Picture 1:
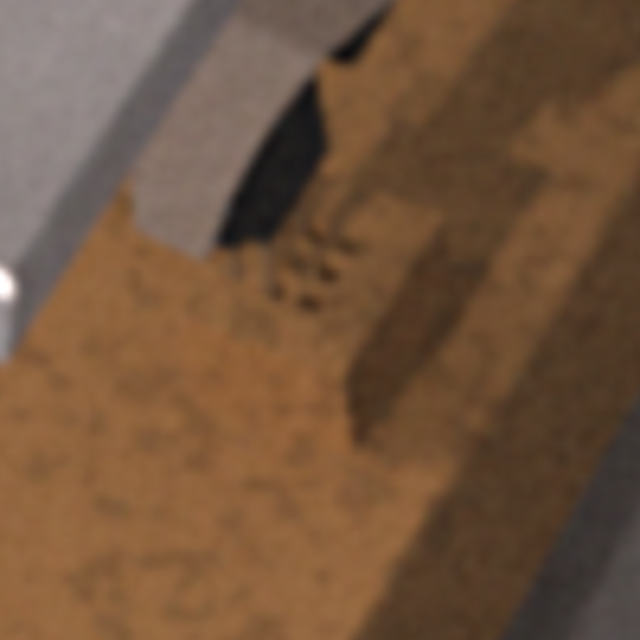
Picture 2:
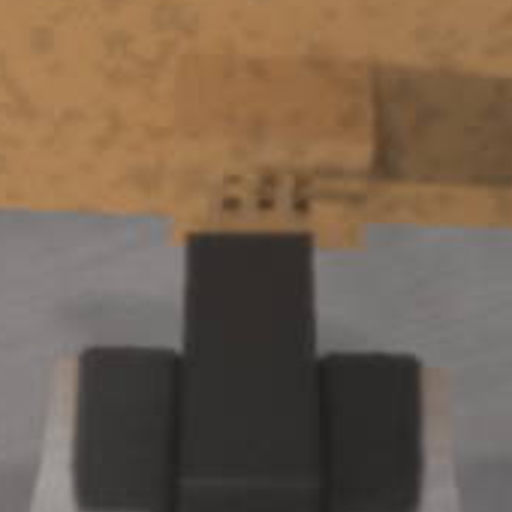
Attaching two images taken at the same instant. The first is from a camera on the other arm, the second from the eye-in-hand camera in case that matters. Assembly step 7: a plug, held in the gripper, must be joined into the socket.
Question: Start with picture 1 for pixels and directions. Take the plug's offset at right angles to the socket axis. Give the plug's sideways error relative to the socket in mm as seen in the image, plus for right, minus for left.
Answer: -2.4 mm
